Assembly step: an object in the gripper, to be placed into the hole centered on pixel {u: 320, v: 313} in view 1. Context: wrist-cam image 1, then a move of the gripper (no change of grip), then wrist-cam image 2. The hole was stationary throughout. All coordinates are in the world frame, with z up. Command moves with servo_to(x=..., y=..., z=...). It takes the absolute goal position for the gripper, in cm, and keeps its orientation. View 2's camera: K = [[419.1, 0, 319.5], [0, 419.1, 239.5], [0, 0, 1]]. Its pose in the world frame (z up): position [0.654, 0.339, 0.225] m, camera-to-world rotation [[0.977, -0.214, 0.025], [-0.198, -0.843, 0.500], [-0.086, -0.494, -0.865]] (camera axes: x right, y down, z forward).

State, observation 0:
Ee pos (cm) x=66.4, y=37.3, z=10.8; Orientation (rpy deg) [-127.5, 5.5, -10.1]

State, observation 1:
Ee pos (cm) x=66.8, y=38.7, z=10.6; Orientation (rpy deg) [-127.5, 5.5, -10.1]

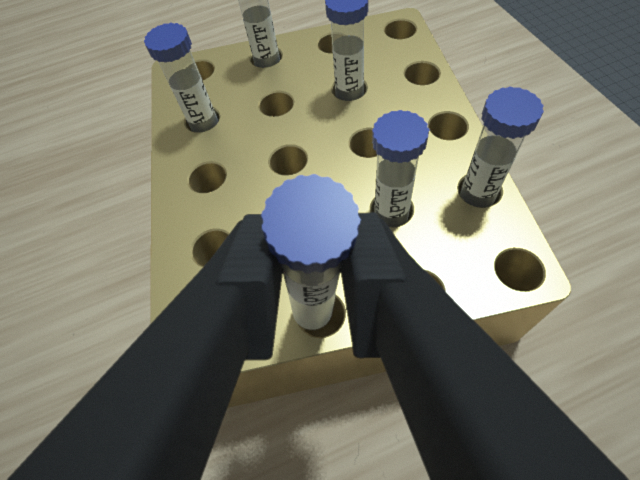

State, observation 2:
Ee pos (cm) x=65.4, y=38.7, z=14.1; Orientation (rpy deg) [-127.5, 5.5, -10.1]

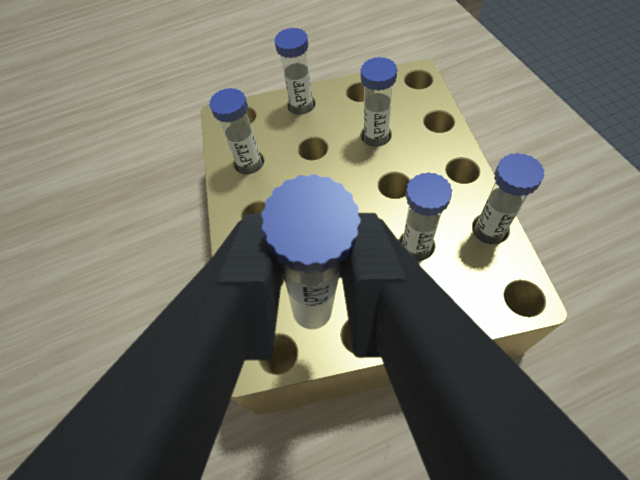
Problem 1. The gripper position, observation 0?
x=66.4, y=37.3, z=10.8
